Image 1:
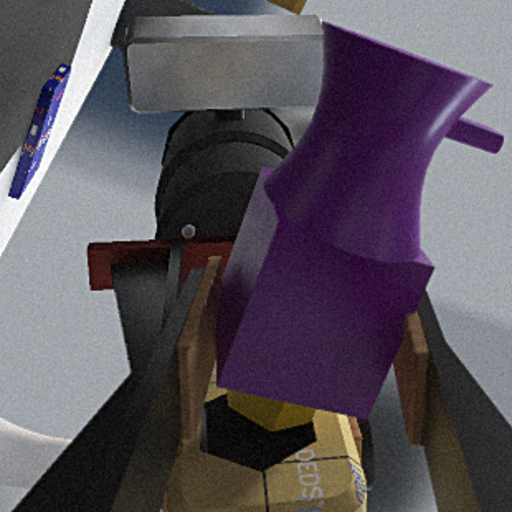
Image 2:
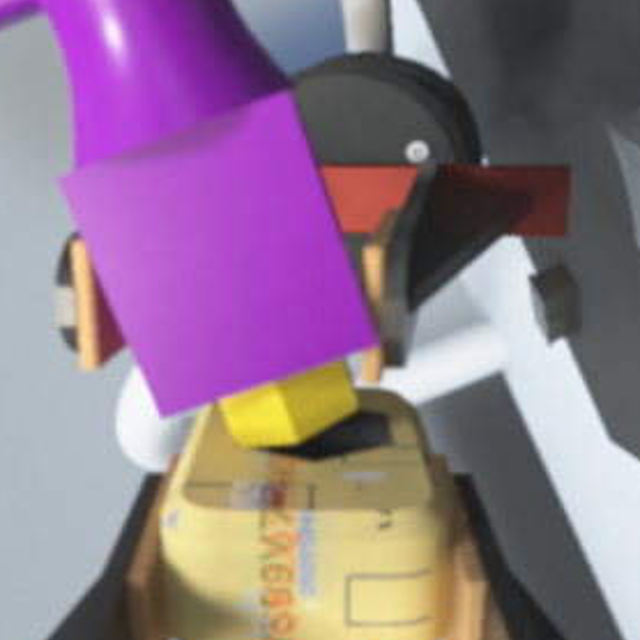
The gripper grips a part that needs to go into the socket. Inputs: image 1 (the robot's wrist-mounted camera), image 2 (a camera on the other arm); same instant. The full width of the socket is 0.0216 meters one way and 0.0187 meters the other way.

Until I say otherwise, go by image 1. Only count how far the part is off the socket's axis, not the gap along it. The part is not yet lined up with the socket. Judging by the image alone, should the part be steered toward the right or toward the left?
Toward the left
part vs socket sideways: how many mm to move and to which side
1.8 mm, left
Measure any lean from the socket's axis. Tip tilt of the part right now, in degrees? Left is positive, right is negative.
+19°
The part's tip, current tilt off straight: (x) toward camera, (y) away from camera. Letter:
x
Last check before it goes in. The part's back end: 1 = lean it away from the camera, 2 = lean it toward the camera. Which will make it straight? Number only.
2
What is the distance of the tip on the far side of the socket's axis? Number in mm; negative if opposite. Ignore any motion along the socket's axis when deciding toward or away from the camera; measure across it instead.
+2.8
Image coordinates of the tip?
(266, 398)
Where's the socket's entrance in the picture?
(256, 422)
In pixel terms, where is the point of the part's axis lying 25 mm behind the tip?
(312, 282)
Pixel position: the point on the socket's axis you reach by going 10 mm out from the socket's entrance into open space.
(256, 376)
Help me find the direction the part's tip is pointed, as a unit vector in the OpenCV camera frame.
[-0.34, 0.91, 0.22]
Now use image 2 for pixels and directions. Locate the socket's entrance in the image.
(314, 428)
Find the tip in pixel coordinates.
(299, 415)
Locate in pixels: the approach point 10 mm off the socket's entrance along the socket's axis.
(314, 356)
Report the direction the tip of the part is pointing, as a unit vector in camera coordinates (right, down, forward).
[0.34, 0.91, 0.24]
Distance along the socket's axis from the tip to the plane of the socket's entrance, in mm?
2.8 mm
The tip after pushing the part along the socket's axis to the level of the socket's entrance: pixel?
(299, 435)
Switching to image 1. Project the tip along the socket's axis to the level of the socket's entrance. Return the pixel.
(266, 411)
